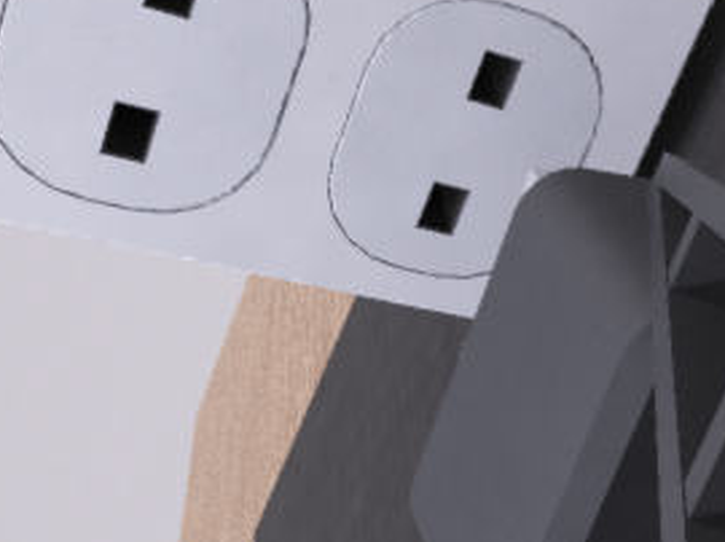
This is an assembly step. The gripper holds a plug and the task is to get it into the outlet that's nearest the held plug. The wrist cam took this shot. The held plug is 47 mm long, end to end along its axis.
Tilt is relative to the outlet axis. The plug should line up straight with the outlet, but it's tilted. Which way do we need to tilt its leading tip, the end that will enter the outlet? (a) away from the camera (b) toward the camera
a
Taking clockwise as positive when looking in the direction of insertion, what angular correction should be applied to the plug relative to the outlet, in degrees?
2°
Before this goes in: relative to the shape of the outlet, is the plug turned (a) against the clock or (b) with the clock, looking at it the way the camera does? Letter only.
a
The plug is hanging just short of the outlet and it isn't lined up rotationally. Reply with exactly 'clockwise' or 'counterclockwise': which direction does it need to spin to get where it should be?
clockwise
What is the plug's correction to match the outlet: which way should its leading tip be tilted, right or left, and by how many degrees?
Right, 9 degrees
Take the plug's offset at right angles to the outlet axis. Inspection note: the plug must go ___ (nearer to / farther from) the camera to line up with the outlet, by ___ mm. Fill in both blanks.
Nearer to, 1 mm
